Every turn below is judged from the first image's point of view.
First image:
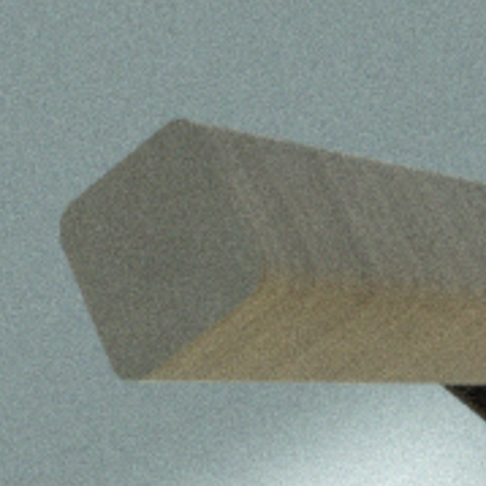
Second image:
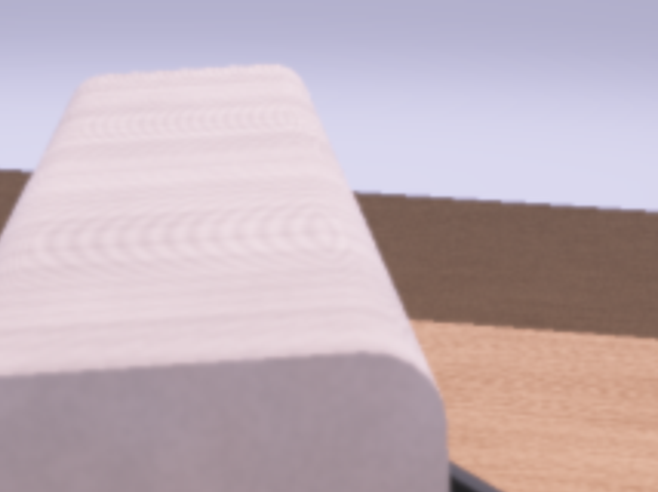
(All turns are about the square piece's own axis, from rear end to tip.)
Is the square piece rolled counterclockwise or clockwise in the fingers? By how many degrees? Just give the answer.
4° clockwise
